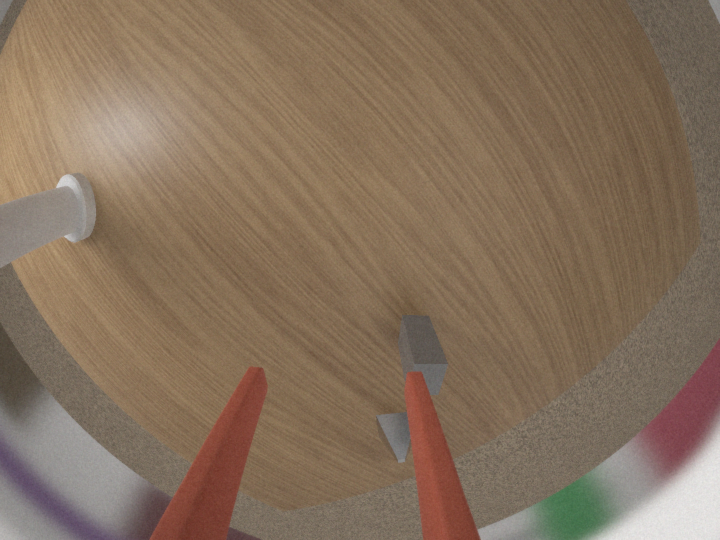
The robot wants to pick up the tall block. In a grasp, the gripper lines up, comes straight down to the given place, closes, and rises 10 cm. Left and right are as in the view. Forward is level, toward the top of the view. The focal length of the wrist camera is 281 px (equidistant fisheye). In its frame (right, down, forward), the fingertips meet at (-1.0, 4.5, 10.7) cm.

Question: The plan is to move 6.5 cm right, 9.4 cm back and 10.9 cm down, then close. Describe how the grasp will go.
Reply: It's held firmly, and lifts cleanly.

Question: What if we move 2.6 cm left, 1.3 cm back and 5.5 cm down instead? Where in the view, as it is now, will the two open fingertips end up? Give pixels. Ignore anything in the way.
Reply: (254, 329) and (348, 333)

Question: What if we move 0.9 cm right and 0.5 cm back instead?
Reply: (288, 387) and (425, 389)

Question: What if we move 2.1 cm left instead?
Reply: (221, 372) and (353, 382)

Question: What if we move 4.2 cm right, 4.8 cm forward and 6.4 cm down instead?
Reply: (364, 226) and (467, 229)

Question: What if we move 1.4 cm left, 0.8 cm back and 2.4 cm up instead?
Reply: (221, 428) and (371, 442)

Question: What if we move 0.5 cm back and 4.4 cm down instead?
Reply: (289, 330) and (394, 332)

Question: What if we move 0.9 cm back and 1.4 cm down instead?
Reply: (277, 371) and (399, 374)

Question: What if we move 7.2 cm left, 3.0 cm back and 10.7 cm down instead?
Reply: (228, 309) and (293, 312)
